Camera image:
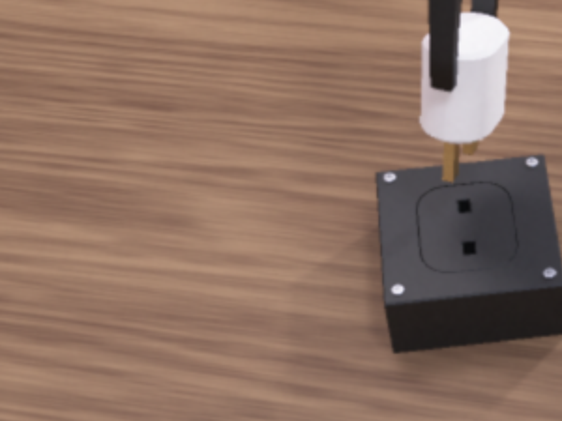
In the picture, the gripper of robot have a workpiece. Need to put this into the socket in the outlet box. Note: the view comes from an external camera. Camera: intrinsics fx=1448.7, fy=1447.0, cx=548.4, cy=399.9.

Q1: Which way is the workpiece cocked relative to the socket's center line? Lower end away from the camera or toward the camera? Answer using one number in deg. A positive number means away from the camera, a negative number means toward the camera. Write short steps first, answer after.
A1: If it were straight, the workpiece would be seen about 47° from end-on
It's seen about 61° from end-on
Its upper end leans 61 - 47 = 14° away from the camera, so its lower end points toward the camera
=> -14
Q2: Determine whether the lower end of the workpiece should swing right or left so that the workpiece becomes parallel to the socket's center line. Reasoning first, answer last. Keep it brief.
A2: Lower end at [460, 164]
50 mm back along its center line: [466, 38]
If it were straight, that would be at [448, 58]
The difference has a component of 20.0 px right
At about 2.89 px/mm, that's 20.0 / 2.89 = 6.9 mm
Its upper end leans asin(6.9 / 50) = 8° that way, so its lower end points left
=> Right
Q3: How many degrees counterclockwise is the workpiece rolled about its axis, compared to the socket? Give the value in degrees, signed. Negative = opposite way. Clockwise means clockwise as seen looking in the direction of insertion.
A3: -24
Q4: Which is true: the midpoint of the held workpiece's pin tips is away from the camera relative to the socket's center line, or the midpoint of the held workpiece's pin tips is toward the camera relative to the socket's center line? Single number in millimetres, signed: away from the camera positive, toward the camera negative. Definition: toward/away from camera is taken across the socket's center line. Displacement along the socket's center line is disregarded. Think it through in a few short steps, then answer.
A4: Lower end at [460, 164], socket at [466, 226]
Gap along the axis ≈ 22.1 mm
Pushed straight in, it lands at [465, 206]
Its miss has a component of 19.4 px away from the camera
Scale that way ≈ 1.89 px/mm
Offset = 19.4 / 1.89 = 10.3 mm
=> 10.3
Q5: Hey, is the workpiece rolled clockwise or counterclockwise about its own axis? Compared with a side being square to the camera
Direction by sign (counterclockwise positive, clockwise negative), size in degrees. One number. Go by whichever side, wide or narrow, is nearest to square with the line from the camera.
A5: -18
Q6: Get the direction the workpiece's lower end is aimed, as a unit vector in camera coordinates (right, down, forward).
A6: [-0.08, 0.78, 0.62]
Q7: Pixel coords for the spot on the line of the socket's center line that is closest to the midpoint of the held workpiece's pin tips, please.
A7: [461, 184]
